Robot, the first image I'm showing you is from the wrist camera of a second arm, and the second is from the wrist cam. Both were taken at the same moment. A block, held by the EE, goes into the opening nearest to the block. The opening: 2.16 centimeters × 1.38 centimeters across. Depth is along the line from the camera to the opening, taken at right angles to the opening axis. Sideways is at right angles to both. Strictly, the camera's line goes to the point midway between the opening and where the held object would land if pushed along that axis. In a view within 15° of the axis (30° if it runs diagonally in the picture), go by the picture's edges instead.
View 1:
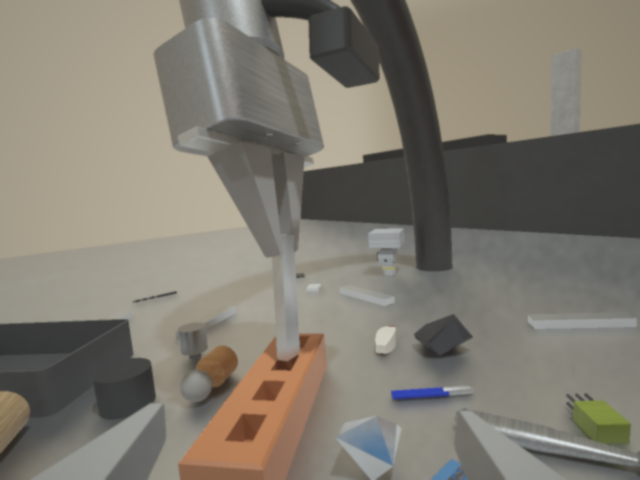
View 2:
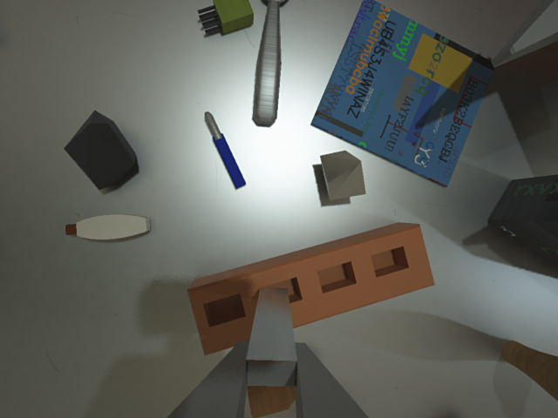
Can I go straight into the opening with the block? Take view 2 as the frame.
Not yet. Tilt the block's rear end 5.6 deg right, pivoting on its tip. Roll it 16.3 deg counterclockwise, as seen from its rear end. Shift the block 5 mm right. Then slide it straight in.
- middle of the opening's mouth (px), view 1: (285, 362)
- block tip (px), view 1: (288, 357)
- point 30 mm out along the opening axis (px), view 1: (281, 319)
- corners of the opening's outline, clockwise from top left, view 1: (280, 355), (299, 355), (291, 370), (270, 370)
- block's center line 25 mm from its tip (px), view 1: (287, 320)
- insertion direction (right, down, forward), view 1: [0.08, 0.99, 0.14]
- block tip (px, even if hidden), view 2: (273, 294)
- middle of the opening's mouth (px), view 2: (281, 293)
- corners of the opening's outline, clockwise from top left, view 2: (261, 287), (296, 276), (302, 299), (267, 310)
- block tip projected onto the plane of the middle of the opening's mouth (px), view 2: (273, 293)
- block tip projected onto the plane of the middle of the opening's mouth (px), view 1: (289, 359)
